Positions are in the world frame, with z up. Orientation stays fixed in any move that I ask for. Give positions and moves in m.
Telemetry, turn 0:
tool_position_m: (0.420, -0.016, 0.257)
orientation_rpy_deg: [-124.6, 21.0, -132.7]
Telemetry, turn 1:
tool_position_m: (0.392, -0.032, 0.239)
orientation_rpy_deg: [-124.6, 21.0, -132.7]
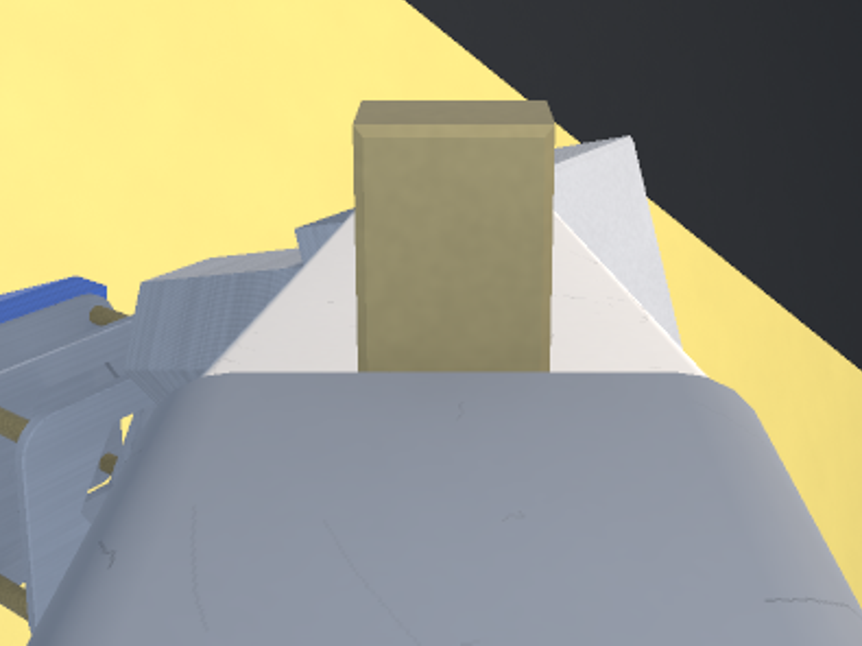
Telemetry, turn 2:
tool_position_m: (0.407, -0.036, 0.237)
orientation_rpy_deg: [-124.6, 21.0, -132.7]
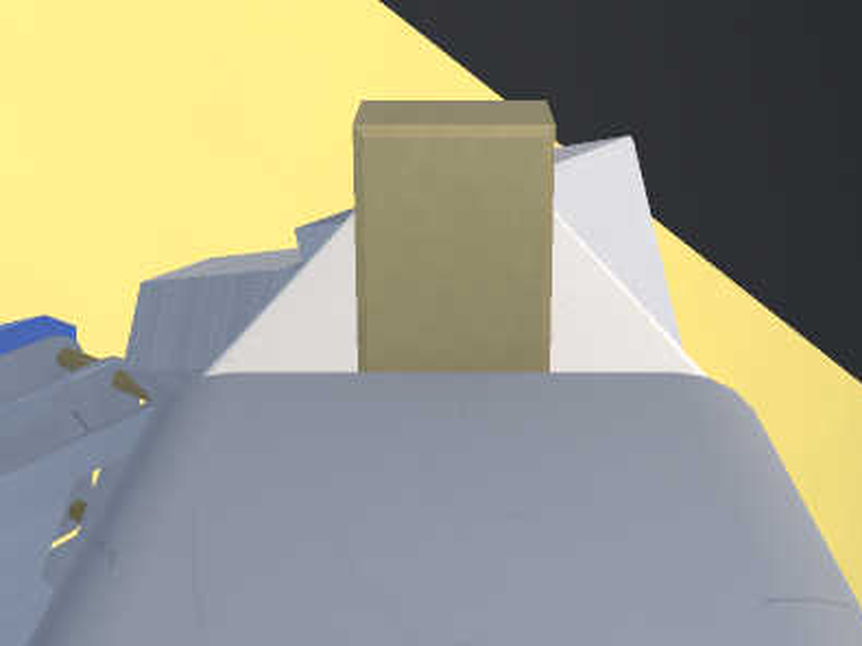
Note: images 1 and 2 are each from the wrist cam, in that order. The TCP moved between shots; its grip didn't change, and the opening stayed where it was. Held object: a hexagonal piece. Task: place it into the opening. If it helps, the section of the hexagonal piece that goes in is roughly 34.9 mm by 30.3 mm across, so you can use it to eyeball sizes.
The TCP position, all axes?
(0.407, -0.036, 0.237)
